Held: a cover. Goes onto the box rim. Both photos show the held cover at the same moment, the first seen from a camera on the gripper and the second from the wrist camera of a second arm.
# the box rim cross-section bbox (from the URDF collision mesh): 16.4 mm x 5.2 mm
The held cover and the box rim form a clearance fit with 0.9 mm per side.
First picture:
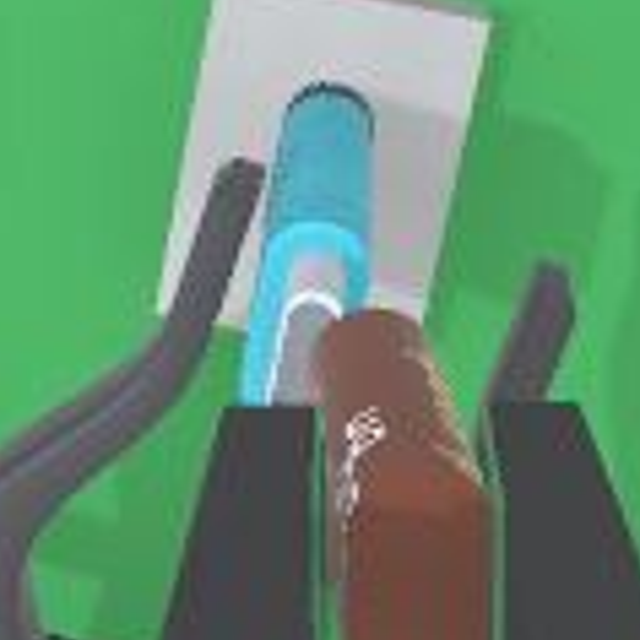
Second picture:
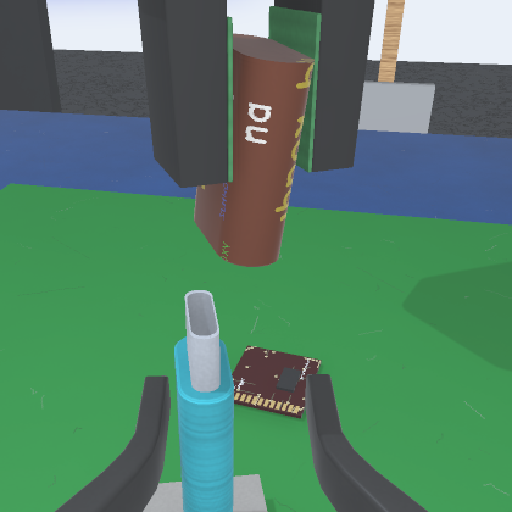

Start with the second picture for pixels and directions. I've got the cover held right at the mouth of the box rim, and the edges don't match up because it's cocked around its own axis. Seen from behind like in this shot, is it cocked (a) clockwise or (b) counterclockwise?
b
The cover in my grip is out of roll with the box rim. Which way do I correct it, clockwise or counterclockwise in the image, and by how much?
Clockwise, by 12°.
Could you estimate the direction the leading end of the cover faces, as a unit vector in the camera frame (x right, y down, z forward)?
[-0.11, 0.85, 0.52]
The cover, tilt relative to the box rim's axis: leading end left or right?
Left
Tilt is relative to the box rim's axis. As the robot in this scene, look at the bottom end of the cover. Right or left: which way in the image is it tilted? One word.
left
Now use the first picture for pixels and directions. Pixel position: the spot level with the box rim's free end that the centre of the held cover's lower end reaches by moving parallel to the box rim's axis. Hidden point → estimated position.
x=372, y=368
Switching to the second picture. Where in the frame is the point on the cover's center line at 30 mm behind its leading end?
x=259, y=50
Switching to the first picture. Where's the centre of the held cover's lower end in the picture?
x=372, y=427
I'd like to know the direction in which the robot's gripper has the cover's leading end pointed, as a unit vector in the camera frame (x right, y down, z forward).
[-0.12, -0.41, 0.91]
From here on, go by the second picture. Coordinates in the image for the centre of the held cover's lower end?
x=234, y=237
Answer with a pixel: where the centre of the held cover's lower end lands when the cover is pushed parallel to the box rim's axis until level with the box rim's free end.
x=234, y=304
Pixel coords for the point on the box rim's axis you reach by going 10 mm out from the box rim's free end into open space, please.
x=200, y=263
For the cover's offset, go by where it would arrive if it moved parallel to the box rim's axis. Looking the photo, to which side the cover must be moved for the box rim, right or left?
Left
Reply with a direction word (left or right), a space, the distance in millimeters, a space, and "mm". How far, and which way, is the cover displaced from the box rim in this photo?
right 5.9 mm
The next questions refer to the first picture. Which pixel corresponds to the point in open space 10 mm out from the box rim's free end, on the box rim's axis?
x=297, y=419
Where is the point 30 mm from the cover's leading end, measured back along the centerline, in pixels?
x=419, y=599
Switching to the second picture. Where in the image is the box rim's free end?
x=201, y=313
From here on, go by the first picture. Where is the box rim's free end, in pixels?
x=301, y=376
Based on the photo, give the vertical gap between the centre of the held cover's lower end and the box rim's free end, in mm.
13.5 mm
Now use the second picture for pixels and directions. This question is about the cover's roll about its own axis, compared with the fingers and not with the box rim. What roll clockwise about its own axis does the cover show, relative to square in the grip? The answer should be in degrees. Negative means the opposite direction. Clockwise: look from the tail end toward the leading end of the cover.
0
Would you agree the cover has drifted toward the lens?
No
